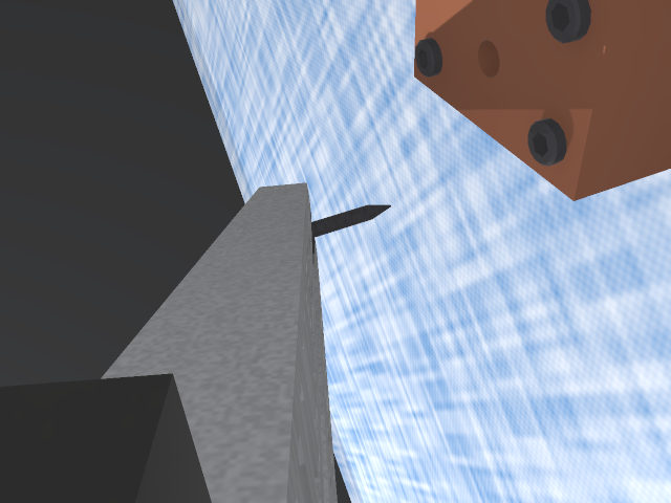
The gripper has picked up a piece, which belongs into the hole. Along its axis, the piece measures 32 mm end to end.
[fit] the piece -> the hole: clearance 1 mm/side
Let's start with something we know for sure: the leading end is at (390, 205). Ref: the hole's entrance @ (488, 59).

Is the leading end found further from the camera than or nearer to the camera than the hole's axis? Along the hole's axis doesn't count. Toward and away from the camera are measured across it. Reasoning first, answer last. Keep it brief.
Leading end at (390, 205), hole at (488, 59)
Gap along the axis ≈ 1.9 mm
Pushed straight in, it lands at (399, 202)
Its miss has a component of 119.1 px further from the camera
Scale that way ≈ 2.9 px/mm
Offset = 119.1 / 2.9 = 41.1 mm
Answer: Further

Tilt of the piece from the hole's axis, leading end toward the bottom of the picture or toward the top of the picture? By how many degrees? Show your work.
Leading end at (390, 205)
10 mm back along its center line: (342, 220)
If it were straight, that would be at (342, 220)
The difference has a component of 0.0 px toward the bottom of the picture
At about 5.41 px/mm, that's 0.0 / 5.41 = 0.0 mm
Its back end leans asin(0.0 / 10) = 0° that way
Answer: 0°

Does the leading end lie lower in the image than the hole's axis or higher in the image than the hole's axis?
Lower

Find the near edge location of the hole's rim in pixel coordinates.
(498, 54)

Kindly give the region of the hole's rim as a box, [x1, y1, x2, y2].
[478, 40, 499, 77]

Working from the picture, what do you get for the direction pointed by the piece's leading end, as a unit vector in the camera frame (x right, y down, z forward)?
[0.91, -0.29, 0.29]

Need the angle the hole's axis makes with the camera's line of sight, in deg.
57°

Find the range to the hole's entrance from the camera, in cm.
9.7 cm

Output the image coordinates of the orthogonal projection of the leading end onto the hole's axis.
(476, 62)
